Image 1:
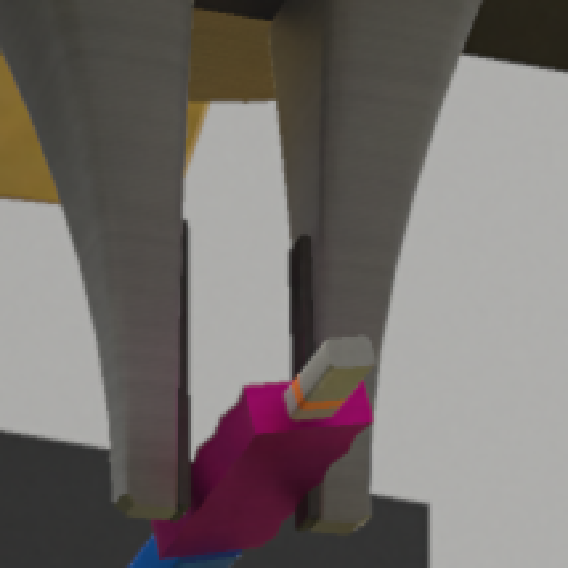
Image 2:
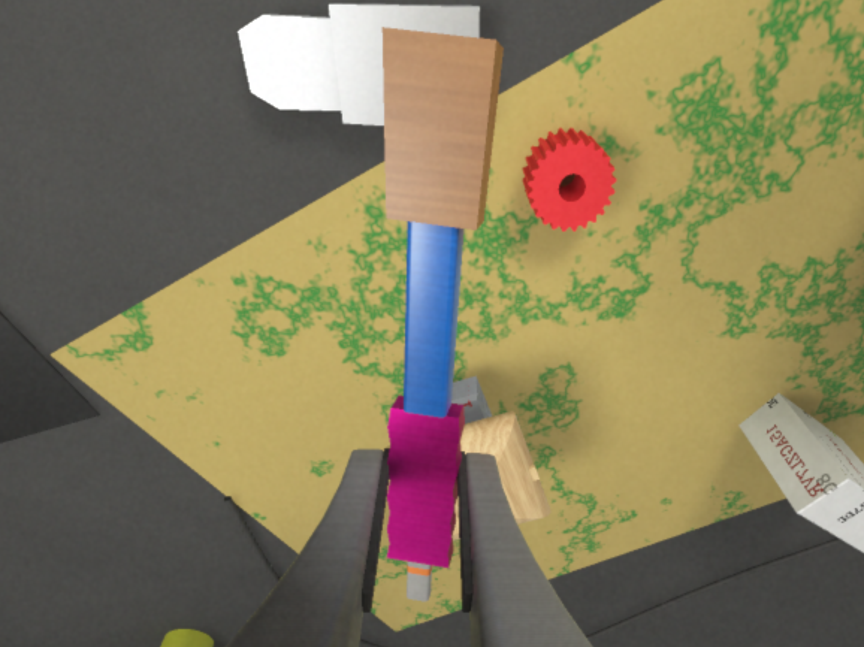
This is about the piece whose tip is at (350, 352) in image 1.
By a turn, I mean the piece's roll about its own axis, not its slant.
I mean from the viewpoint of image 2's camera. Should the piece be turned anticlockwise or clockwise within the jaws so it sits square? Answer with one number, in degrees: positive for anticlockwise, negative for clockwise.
11.9
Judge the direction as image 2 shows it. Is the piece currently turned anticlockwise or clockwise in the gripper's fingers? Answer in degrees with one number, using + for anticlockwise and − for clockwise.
-11.9
